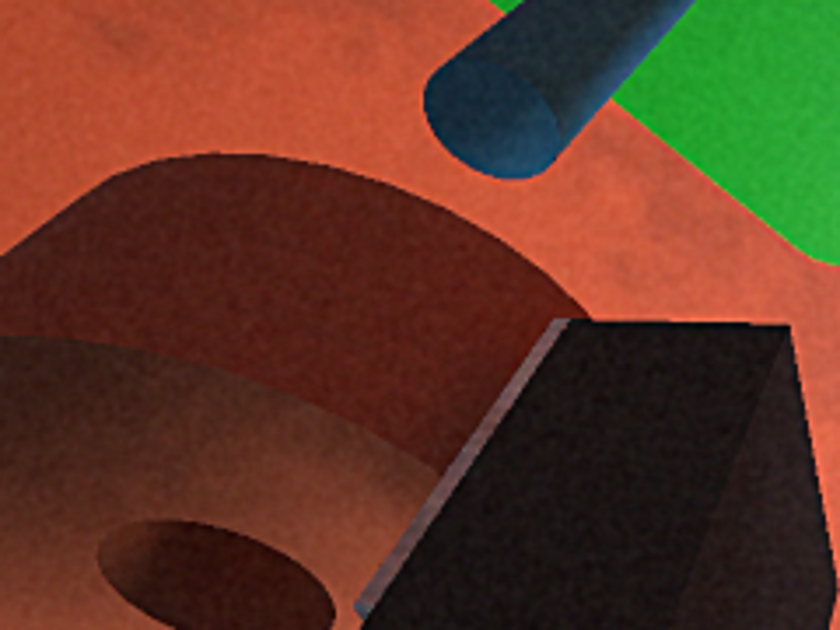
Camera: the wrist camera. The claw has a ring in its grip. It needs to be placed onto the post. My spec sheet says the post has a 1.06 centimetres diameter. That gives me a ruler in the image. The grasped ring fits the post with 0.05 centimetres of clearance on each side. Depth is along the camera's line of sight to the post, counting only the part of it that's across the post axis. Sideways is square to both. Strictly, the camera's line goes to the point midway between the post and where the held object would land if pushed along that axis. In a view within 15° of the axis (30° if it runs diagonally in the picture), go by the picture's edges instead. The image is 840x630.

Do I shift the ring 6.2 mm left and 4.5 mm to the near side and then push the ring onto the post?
No. Swing the ring's rear end 3 deg left, pivoting on its leading end. Then make that move, and push it straight on.
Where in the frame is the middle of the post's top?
[492, 122]
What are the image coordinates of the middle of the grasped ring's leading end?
[368, 390]
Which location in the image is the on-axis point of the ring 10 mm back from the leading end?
[287, 499]
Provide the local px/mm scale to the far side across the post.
9.9
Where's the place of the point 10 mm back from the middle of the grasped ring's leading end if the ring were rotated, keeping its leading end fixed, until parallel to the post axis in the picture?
[279, 493]
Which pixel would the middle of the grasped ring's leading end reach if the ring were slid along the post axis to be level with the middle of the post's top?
[528, 205]
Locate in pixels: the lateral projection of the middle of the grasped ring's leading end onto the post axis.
[310, 295]
